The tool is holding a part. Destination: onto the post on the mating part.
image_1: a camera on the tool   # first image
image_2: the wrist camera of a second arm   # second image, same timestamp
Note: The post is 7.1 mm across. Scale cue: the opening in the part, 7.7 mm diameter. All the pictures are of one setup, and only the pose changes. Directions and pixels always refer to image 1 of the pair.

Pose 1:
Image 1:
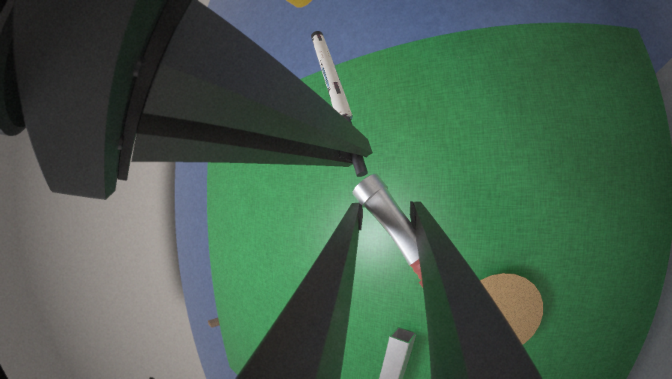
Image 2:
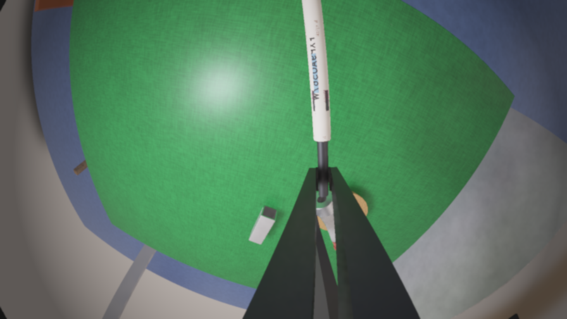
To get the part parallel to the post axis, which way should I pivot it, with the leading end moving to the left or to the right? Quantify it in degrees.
Right, 21°

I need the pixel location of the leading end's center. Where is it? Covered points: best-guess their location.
(365, 184)

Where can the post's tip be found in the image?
(362, 174)

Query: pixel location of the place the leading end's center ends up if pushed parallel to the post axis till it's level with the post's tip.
(362, 175)

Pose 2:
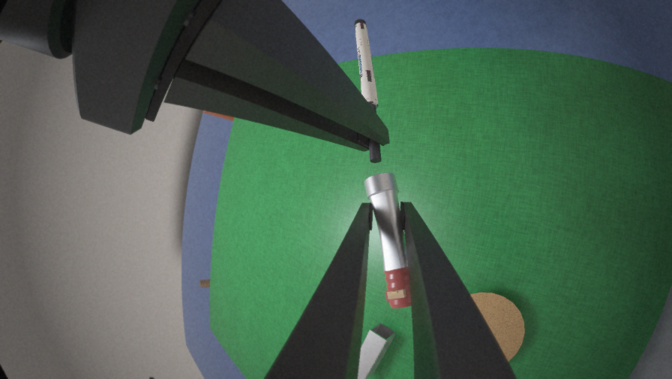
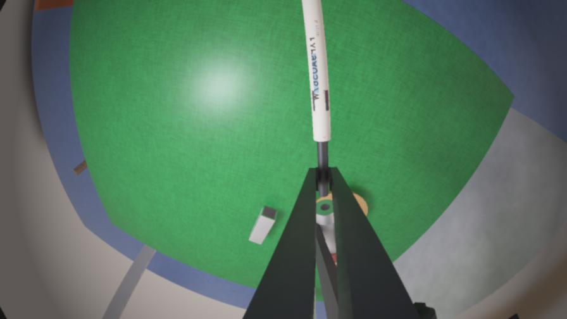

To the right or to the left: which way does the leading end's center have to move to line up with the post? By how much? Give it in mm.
Left, 1.4 mm

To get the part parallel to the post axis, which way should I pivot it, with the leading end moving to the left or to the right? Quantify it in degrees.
Right, 8°

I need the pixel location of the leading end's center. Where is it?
(379, 179)

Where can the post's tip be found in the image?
(375, 160)

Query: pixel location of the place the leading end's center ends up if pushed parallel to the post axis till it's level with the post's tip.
(378, 160)

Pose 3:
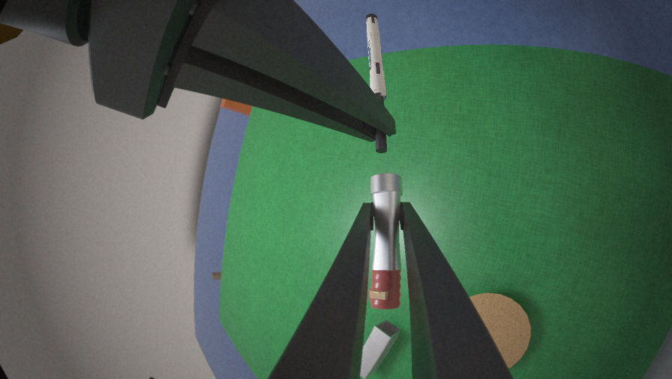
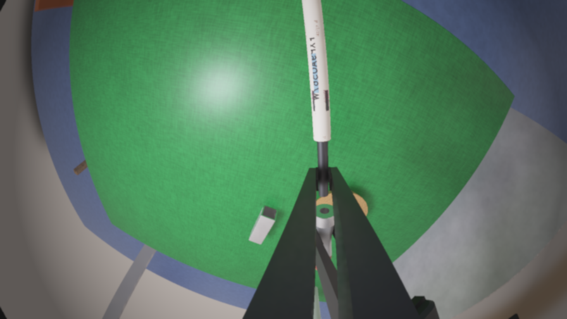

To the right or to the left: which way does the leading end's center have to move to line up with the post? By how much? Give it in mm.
Left, 2.2 mm

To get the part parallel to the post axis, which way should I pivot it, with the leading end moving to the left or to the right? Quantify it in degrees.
0°

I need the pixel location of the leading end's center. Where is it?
(386, 178)

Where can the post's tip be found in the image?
(381, 150)

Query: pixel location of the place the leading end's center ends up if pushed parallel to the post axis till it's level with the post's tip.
(385, 152)

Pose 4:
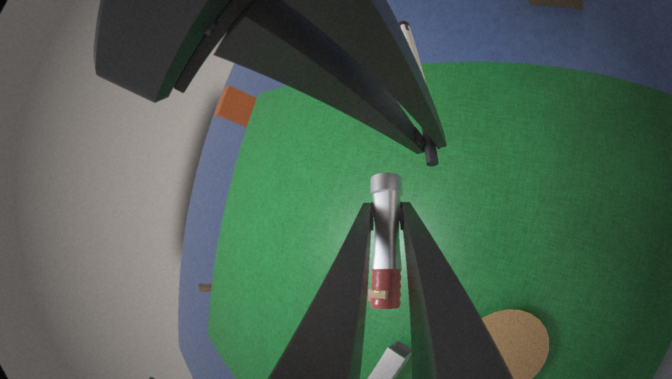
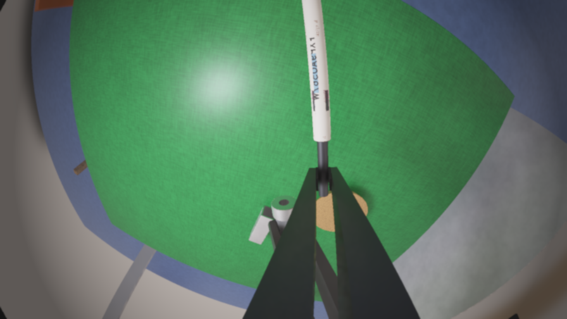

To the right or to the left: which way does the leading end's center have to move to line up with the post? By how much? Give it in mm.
Right, 28.0 mm

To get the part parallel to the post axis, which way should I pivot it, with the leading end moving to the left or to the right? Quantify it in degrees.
Left, 1°

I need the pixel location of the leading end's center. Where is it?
(386, 178)

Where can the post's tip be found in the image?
(432, 163)

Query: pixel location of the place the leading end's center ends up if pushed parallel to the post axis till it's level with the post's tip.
(385, 172)

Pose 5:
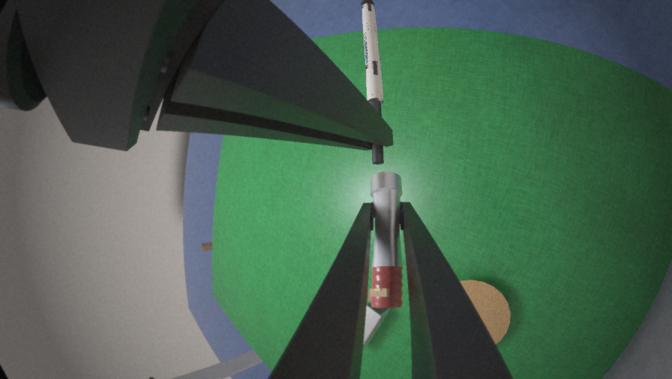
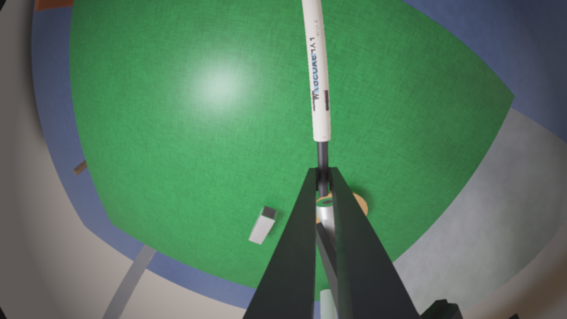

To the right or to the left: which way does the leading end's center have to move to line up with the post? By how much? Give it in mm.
Left, 4.4 mm

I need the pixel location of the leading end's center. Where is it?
(385, 179)

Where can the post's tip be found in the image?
(378, 163)

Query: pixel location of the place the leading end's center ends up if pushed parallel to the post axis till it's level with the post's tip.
(385, 163)

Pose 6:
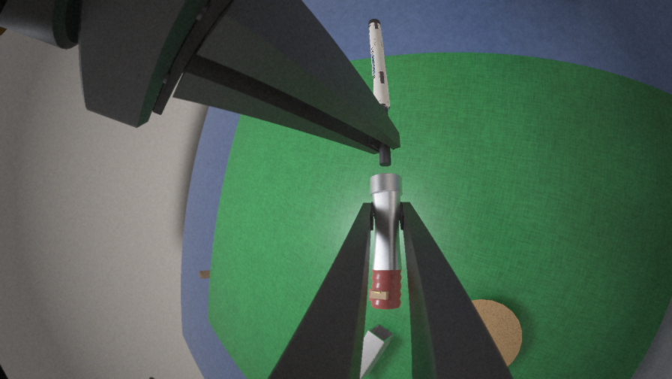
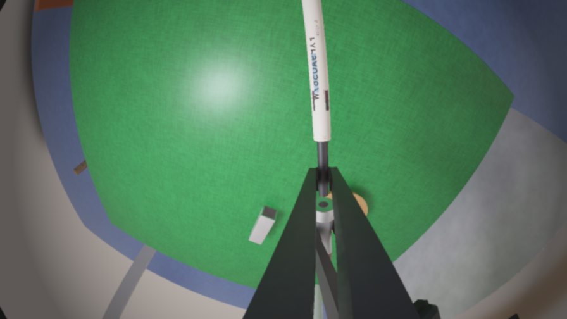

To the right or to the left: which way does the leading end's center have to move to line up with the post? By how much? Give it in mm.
0.0 mm

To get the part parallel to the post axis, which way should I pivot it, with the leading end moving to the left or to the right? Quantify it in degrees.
0°

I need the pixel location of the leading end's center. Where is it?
(385, 178)

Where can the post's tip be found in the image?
(385, 164)

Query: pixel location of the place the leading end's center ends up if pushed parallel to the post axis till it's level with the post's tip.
(385, 164)
